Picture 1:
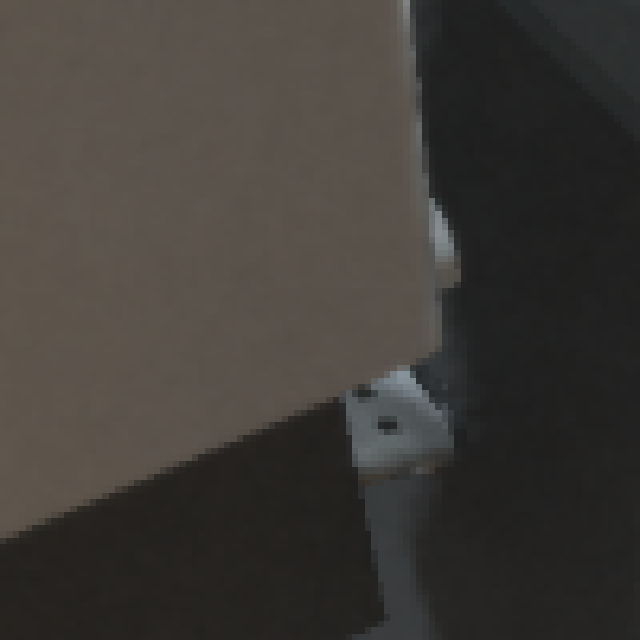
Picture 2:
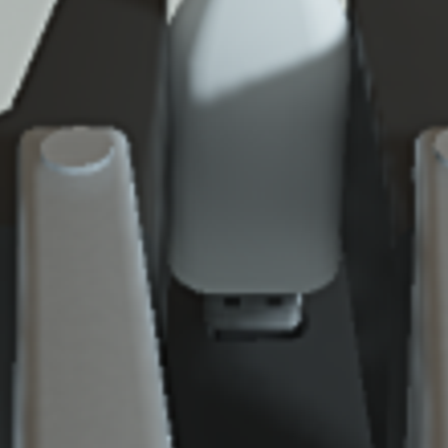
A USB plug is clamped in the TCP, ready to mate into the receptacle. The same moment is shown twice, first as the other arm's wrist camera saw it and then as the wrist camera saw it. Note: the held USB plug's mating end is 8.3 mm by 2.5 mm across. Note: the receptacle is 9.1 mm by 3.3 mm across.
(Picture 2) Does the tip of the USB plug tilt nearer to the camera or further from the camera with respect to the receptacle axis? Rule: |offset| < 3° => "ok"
Nearer
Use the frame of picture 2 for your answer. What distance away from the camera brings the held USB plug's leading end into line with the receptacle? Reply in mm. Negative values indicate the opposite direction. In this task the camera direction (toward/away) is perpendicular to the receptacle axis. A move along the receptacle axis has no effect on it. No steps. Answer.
0
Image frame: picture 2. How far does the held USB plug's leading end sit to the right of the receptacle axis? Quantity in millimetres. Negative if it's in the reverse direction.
-1
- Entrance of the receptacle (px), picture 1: [433, 402]
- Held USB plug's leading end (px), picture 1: [431, 413]
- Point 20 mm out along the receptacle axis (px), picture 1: [95, 460]
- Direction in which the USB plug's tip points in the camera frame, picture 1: [0.95, -0.27, 0.13]
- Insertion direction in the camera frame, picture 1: [0.96, -0.20, 0.21]
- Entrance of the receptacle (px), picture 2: [257, 324]
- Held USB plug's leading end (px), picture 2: [252, 318]
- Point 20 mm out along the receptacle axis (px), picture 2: [262, 164]
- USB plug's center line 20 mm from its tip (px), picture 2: [256, 140]
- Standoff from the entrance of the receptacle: 0 mm
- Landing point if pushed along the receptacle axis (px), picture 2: [252, 320]
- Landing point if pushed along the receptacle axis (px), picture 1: [436, 412]
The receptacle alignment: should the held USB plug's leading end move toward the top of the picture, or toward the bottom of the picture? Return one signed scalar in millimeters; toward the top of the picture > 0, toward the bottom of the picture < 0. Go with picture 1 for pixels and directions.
1
